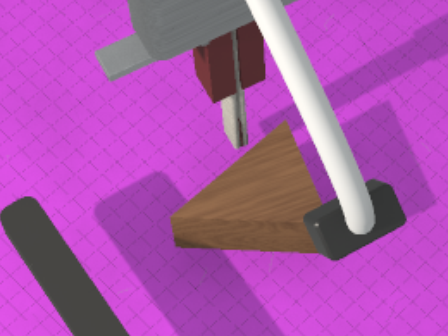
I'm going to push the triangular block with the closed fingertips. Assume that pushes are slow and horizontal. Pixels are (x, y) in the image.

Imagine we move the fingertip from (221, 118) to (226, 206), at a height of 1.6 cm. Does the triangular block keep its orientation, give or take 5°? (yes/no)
no
